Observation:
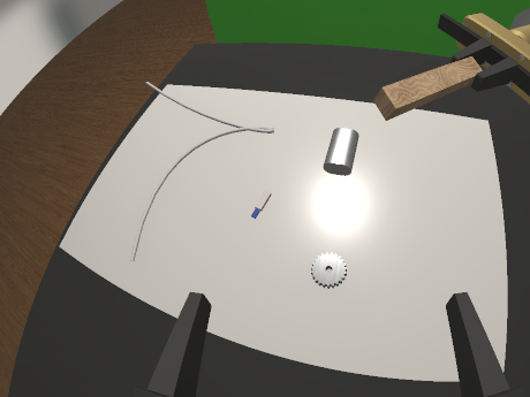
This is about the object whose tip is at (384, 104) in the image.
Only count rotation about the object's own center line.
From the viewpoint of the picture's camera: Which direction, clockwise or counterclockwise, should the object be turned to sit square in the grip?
Counterclockwise

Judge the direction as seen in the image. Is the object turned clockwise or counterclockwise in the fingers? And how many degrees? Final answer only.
Clockwise, 20 degrees

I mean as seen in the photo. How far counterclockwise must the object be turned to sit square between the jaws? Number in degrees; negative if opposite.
20
